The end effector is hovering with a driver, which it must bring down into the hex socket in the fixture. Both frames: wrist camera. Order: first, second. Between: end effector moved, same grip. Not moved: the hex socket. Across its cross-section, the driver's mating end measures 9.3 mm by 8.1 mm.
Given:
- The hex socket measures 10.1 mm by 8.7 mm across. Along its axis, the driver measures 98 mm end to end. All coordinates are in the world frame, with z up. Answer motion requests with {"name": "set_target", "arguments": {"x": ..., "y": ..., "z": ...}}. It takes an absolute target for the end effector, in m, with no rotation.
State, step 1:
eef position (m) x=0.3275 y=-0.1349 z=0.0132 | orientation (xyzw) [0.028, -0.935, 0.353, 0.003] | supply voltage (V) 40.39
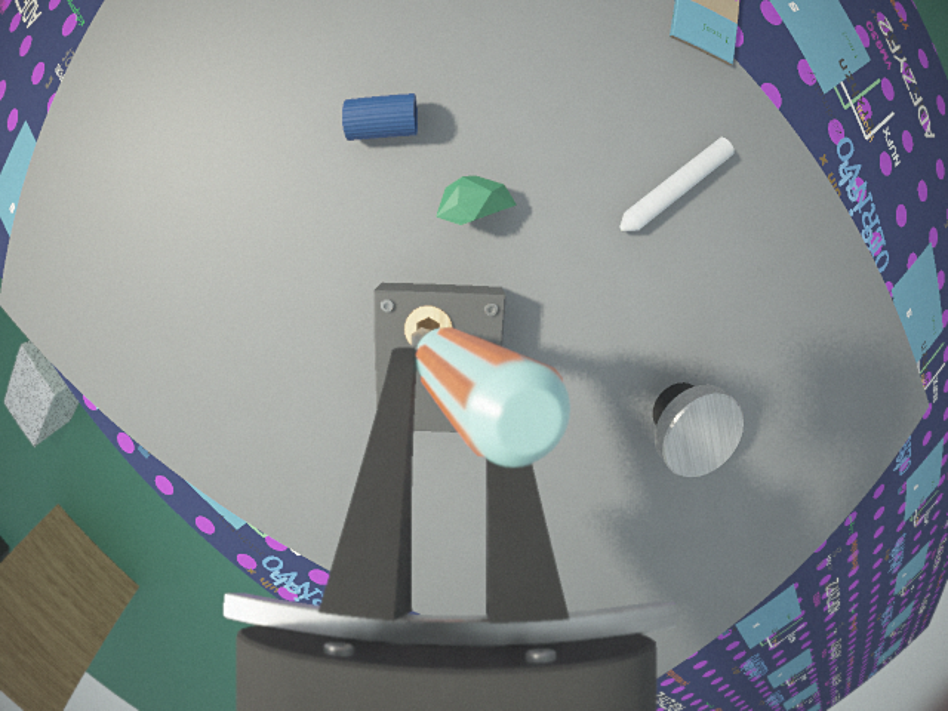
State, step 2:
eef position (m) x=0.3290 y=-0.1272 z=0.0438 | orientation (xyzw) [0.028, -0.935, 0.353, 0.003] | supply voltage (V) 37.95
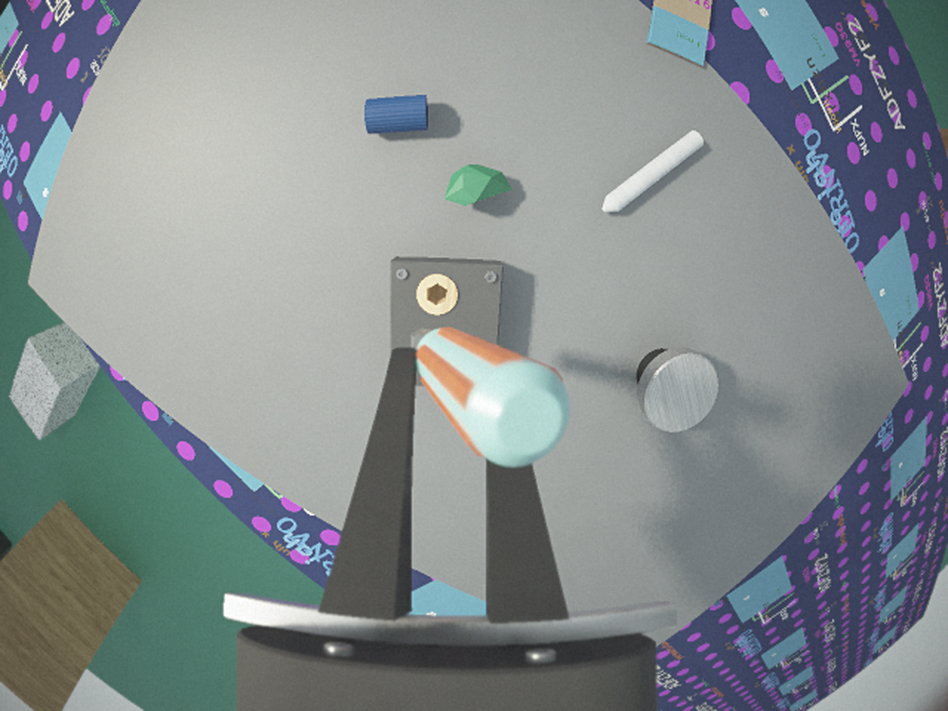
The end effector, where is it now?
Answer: x=0.3290 y=-0.1272 z=0.0438

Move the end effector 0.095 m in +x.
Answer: {"name": "set_target", "arguments": {"x": 0.4240, "y": -0.1272, "z": 0.0438}}

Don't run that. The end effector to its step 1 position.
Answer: {"name": "set_target", "arguments": {"x": 0.3275, "y": -0.1349, "z": 0.0132}}

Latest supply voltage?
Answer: 37.95 V
